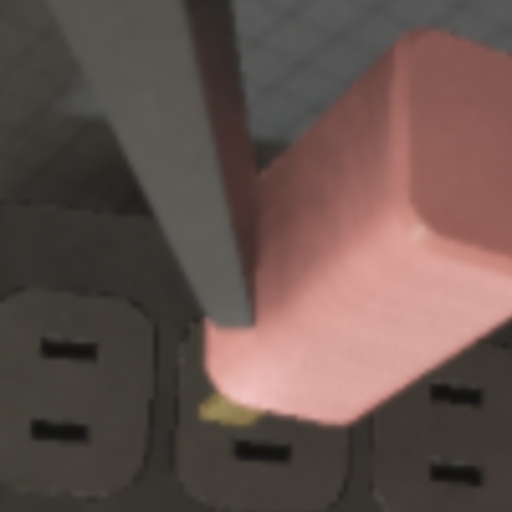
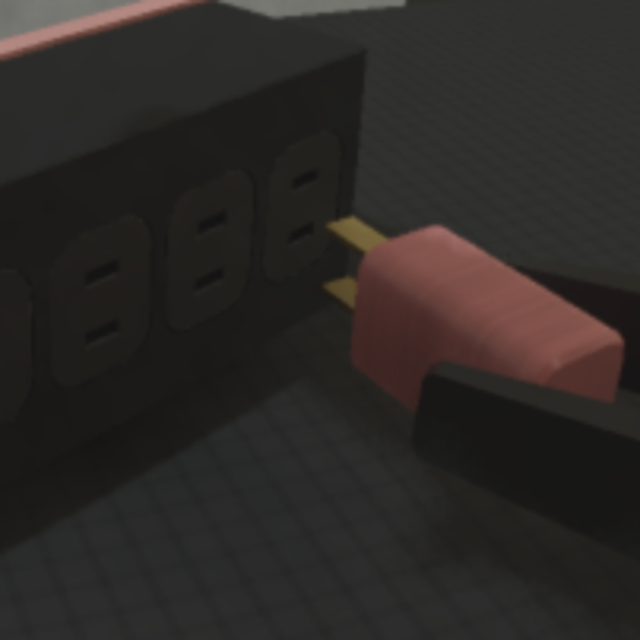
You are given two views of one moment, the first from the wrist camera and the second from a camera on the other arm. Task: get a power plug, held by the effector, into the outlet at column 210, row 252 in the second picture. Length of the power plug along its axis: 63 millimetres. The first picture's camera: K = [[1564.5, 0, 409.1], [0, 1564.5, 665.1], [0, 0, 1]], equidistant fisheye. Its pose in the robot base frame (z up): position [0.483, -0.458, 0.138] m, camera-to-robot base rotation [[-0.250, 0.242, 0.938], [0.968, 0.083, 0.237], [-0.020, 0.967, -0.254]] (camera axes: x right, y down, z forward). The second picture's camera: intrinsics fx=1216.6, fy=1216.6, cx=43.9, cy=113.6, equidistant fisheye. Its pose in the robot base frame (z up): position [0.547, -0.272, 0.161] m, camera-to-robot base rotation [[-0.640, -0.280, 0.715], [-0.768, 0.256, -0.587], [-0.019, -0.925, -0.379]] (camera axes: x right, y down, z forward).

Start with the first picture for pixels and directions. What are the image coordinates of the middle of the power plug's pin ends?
(224, 371)
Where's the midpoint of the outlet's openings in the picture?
(264, 409)
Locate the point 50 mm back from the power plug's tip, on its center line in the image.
(426, 202)
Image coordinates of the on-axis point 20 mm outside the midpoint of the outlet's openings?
(289, 350)
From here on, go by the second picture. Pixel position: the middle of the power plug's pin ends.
(335, 254)
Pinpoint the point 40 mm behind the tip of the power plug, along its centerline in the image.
(477, 352)
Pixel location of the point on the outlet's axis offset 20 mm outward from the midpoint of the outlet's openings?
(289, 290)
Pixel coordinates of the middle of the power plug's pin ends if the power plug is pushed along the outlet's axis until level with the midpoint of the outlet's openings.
(242, 212)
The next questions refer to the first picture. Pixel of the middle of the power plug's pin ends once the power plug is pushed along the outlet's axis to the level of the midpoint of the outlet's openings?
(200, 440)
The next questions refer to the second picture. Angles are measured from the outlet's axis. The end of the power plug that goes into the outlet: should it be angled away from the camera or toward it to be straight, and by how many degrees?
Toward the camera, 13.8°
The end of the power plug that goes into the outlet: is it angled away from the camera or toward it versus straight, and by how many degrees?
Away from the camera, 13.8°
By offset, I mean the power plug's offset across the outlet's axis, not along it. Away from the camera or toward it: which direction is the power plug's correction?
Toward the camera.
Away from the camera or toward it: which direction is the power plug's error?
Away from the camera.
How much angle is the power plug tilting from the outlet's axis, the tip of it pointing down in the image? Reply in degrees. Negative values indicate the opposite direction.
-7.8
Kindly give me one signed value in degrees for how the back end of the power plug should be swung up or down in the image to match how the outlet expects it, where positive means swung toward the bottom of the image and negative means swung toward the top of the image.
-7.8°
